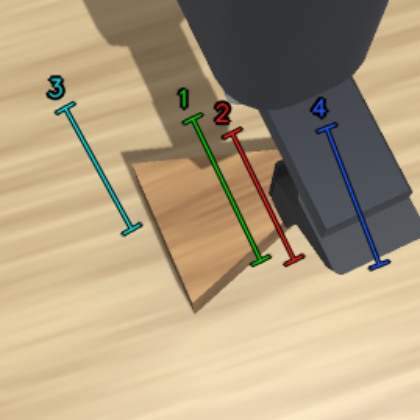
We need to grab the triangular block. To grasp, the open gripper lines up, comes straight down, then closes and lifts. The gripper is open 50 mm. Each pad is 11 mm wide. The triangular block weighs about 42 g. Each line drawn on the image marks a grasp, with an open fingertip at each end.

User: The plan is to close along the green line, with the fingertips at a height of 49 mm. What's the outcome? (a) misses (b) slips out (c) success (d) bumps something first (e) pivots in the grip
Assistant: a
